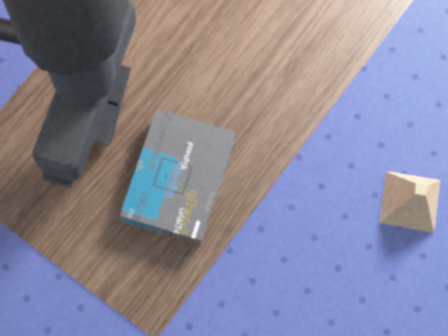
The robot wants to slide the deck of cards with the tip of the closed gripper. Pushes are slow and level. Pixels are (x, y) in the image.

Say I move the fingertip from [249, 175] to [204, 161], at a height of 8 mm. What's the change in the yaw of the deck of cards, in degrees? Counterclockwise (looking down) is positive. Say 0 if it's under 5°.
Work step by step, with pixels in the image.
In the image, it goes mostly left.
The center of mass is at [178, 176].
The push's line passes above the center of mass.
Pushing left, above the center of mass, turns it counterclockwise.
Answer: 14
